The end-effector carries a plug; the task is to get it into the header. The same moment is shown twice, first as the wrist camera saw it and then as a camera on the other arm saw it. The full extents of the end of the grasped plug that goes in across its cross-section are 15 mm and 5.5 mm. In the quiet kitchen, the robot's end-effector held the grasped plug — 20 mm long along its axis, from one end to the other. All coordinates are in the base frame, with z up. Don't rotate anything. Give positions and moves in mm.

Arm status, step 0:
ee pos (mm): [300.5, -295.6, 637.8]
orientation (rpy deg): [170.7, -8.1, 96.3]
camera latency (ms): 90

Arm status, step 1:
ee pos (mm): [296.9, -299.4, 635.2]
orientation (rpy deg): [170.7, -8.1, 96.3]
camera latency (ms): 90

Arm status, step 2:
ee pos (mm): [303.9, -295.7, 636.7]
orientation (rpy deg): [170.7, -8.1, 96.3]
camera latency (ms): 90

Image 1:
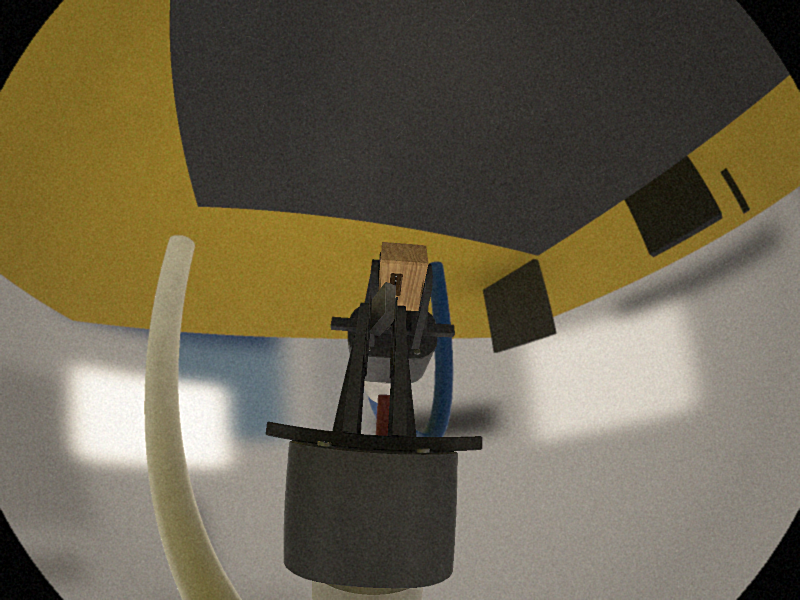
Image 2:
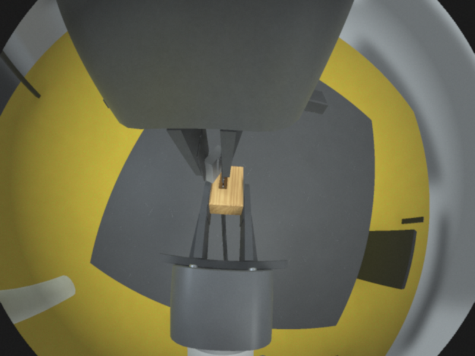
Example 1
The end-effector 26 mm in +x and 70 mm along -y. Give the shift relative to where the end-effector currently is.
[26.0, -70.0, 0.0]

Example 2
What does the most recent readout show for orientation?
[170.7, -8.1, 96.3]

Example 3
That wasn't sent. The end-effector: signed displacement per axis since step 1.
[7.0, 3.7, 1.5]
